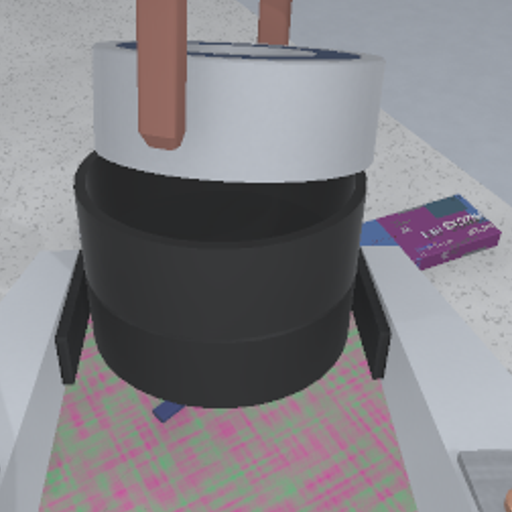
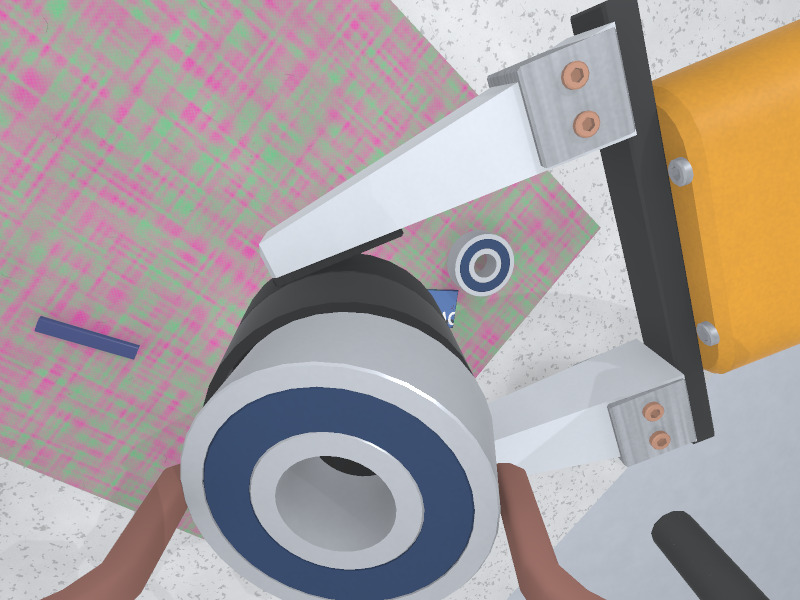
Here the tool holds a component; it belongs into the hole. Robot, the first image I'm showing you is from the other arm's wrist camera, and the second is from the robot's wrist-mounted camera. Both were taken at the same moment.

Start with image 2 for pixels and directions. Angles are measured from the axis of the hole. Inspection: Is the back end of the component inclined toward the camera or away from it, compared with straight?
The back end is inclined 2° away from the camera.
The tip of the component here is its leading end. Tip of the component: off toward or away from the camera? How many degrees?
Toward, 2°
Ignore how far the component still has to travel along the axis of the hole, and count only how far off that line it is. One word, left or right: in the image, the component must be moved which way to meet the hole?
left
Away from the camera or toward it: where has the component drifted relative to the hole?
Toward it
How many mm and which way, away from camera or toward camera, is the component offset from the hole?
3.0 mm toward the camera.
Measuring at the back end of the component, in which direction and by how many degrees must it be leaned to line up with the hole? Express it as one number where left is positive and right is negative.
-13°
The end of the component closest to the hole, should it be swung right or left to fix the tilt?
It should be swung left.
